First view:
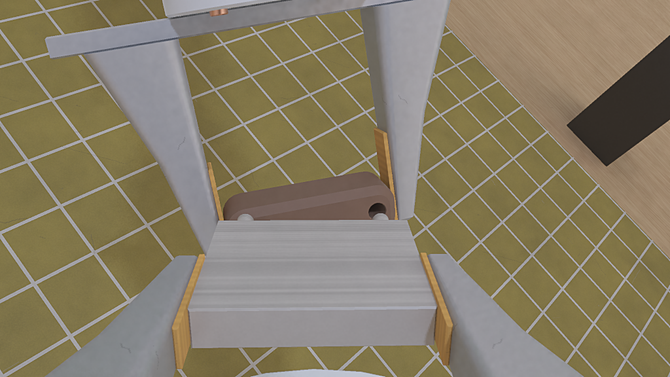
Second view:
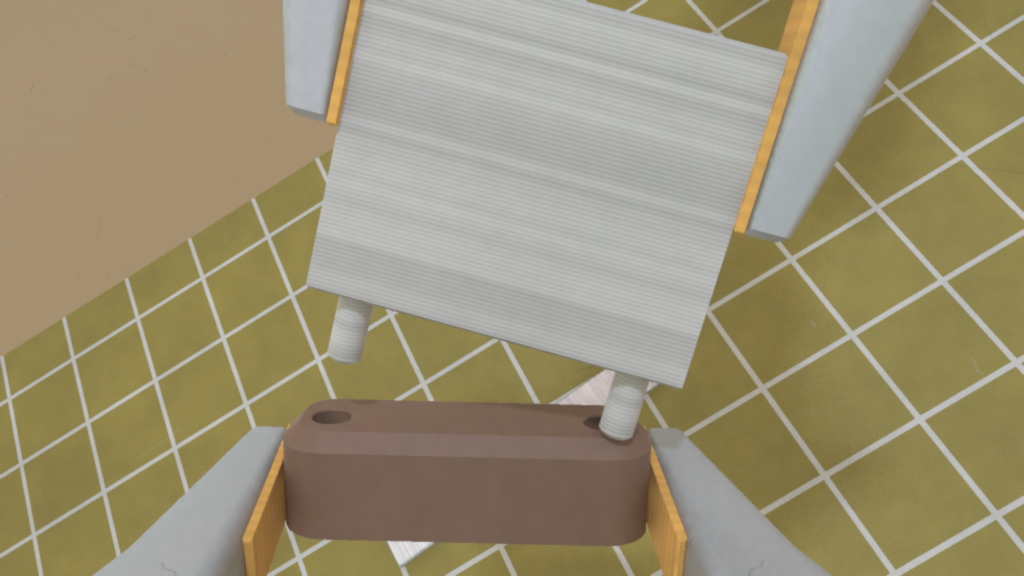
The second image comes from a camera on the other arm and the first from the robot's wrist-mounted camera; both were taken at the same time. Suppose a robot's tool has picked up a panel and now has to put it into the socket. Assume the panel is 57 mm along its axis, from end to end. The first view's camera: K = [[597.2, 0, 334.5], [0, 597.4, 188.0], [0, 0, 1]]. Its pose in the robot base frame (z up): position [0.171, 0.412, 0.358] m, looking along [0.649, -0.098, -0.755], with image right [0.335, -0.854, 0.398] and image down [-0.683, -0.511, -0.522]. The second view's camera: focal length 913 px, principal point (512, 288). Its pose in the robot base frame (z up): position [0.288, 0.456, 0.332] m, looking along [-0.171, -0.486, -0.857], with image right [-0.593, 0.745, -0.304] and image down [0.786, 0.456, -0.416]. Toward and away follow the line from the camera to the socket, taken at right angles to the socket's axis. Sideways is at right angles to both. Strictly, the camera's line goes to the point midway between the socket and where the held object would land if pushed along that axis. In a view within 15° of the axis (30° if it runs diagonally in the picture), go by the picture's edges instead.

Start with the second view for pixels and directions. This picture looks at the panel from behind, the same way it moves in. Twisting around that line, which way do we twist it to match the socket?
Counterclockwise.
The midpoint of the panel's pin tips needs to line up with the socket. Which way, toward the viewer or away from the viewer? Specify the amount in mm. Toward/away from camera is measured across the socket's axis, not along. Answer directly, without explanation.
4 mm away
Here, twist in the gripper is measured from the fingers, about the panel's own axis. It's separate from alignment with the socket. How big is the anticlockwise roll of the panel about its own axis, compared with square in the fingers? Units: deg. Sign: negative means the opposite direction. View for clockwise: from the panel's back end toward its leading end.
0
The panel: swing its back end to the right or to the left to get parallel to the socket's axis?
Left
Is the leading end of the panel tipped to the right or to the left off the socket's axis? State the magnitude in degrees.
13 degrees left
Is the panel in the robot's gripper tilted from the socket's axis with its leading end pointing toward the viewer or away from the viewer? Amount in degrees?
1 degree away
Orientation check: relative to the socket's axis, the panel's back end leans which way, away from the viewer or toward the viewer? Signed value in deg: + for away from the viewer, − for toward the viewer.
-1
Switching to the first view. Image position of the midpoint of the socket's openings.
(315, 223)
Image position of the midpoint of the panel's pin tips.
(313, 220)
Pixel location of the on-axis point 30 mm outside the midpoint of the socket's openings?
(340, 268)
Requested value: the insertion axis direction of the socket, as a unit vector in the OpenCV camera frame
[-0.26, -0.35, 0.90]
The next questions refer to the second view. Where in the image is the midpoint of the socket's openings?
(468, 419)
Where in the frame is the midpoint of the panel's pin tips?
(478, 396)
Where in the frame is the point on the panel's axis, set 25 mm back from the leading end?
(521, 233)
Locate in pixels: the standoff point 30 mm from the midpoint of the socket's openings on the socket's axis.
(470, 223)
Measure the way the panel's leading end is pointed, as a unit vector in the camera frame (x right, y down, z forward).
[-0.25, 0.94, 0.24]
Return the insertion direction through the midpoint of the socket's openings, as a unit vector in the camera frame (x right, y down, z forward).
[-0.03, 0.97, 0.24]
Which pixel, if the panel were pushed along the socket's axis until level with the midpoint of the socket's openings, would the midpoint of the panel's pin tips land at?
(477, 429)
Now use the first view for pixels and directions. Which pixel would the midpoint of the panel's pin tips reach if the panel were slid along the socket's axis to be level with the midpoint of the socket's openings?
(309, 213)
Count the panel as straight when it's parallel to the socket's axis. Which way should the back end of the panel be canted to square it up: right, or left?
It should be canted right.
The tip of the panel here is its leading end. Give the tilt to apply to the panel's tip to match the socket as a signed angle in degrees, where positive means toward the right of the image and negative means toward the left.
-12°
